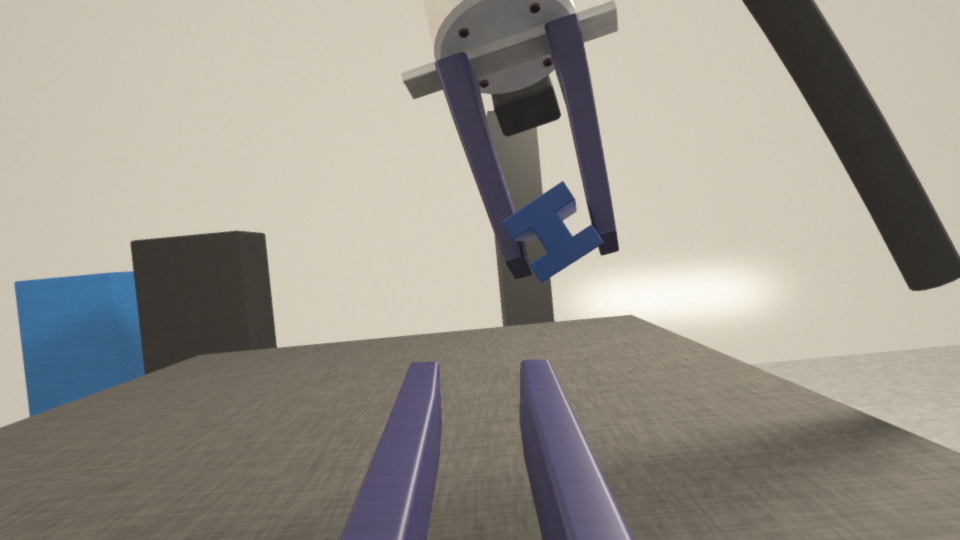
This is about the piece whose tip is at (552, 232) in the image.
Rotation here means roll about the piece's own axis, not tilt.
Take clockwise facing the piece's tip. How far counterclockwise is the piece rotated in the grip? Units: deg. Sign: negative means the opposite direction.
17
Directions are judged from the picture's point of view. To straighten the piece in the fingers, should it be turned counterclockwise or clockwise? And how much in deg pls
clockwise, 17°
